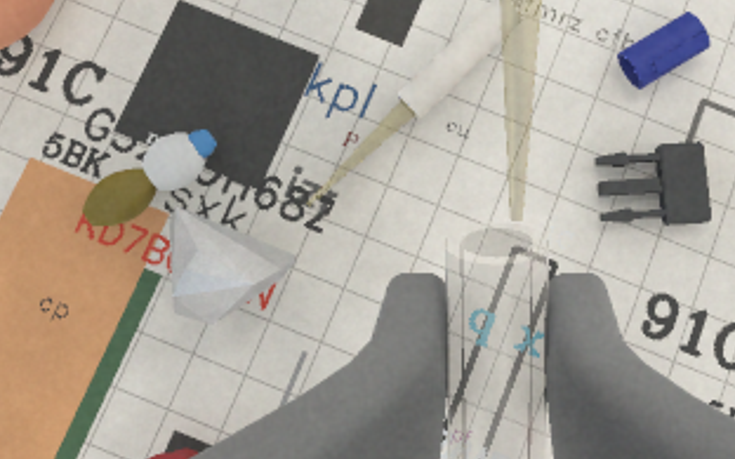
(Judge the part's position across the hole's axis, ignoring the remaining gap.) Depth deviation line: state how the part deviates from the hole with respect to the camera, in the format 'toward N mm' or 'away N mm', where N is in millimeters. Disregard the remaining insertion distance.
away 3.7 mm

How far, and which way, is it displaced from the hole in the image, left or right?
2.4 mm right

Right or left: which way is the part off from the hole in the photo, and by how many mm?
Right, 2.4 mm

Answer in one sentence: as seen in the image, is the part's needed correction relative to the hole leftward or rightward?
Its needed correction is leftward.
